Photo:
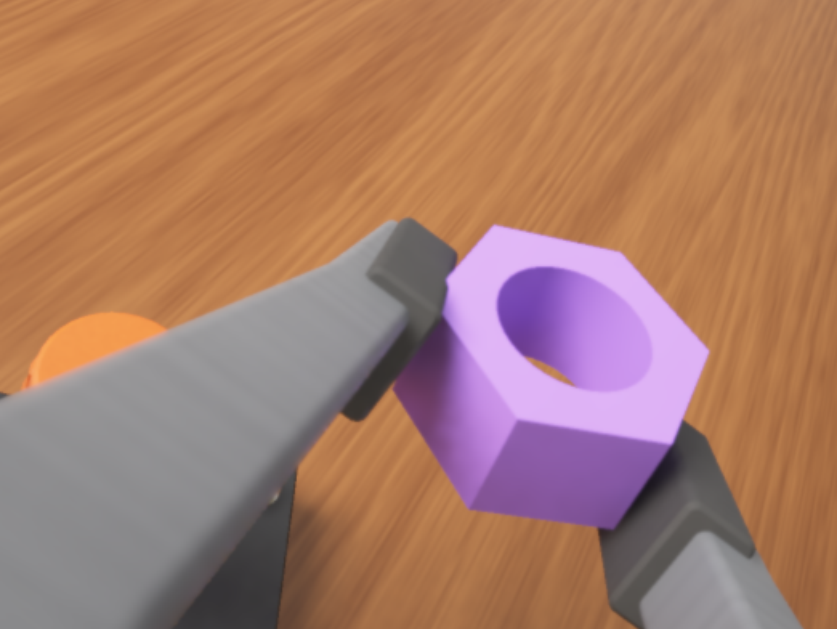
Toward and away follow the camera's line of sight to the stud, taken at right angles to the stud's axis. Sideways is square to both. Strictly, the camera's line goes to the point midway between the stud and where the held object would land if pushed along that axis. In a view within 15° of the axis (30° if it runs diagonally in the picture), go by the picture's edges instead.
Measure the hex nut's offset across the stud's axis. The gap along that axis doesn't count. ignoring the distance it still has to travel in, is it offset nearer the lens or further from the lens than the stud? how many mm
further from the lens, 20.6 mm

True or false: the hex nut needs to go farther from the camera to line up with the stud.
False

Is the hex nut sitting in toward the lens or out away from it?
out

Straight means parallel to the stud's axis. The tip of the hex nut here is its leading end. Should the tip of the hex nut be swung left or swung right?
It should be swung left.

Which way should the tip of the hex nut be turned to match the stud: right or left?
Left

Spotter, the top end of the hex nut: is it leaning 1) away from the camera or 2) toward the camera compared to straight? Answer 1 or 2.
1

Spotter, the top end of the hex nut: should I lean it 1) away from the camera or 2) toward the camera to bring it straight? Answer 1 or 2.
2

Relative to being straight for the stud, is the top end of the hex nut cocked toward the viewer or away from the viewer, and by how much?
Away from the viewer, 3°

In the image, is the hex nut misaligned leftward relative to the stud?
No

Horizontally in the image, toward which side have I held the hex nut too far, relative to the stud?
The right.

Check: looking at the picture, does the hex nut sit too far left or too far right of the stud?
Too far right
